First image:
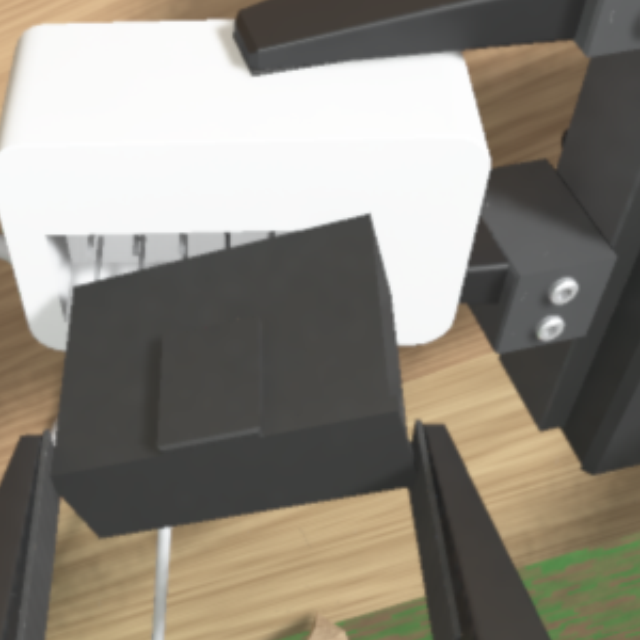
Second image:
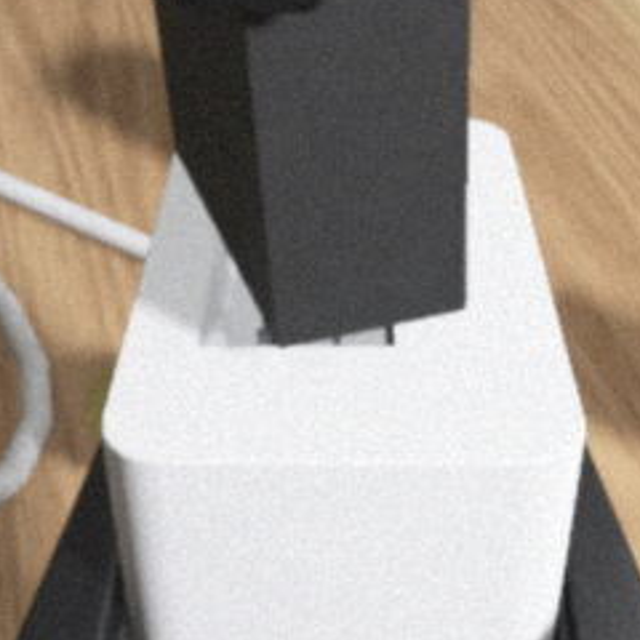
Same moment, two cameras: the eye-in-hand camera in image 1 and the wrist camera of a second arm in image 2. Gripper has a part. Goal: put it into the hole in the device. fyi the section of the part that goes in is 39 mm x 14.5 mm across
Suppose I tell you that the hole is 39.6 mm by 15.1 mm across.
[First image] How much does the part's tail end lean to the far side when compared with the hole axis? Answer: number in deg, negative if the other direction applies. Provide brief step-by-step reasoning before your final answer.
Leading end at (233, 288)
20 mm back along its center line: (233, 411)
If it were straight, that would be at (235, 406)
The difference has a component of 6.0 px to the far side
At about 5.46 px/mm, that's 6.0 / 5.46 = 1.1 mm
Its tail end leans asin(1.1 / 20) = 3° that way, so its leading end points to the near side
Answer: 3
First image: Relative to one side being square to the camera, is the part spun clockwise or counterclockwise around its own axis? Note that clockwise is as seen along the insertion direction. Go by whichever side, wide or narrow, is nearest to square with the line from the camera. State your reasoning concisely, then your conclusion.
Across its leading end, its midline runs from (97, 320) to (381, 253)
Square to the camera, that would run from (84, 288) to (382, 289)
So it's rolled about 18° counterclockwise
Answer: counterclockwise
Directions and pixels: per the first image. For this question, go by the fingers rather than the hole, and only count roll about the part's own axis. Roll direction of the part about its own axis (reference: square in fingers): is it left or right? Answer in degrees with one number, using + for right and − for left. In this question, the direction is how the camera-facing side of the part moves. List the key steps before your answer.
Across its leading end, its midline runs from (97, 320) to (381, 253)
Square in the fingers, that would run from (84, 290) to (383, 287)
So it's rolled about 17° left
Answer: -17
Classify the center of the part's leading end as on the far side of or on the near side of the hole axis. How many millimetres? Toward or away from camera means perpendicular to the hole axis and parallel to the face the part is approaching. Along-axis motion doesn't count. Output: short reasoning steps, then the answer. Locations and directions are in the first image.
The first image: leading end at (233, 288), hole at (205, 277)
The second image: leading end at (302, 223), hole at (303, 226)
Let g be the gap along the axis, d the offset away from the first image's camera, and s the offset to the right in the first image
s ≈ 3.7 mm
In the first image it looks 1.3 mm out along the axis: 0.67 g + 0.74 d - 0.02 s = 1.3
In the second image it looks -0.1 mm across the axis (right is positive): -1.0 d - 0.06 s = -0.1
Solving: g = 2.2 mm, d = -0.1 mm
Answer: 0.1 mm to the near side
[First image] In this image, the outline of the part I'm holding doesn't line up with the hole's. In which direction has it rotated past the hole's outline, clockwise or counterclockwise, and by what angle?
Counterclockwise, 17°.
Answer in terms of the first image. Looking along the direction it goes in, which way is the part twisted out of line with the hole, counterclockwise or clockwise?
It's twisted 17° counterclockwise out of line.
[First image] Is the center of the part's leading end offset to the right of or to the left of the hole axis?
right
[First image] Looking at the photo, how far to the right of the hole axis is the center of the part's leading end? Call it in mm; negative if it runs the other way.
3.7
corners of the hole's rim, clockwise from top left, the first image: (44, 235), (361, 228), (350, 316), (64, 322)
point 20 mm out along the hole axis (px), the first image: (204, 392)
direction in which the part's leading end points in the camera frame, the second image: [0.05, 0.79, 0.62]
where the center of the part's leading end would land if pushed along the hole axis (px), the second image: (302, 246)
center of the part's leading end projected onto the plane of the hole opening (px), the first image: (233, 277)
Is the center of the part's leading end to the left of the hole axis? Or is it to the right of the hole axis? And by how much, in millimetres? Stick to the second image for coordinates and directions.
0.1 mm left
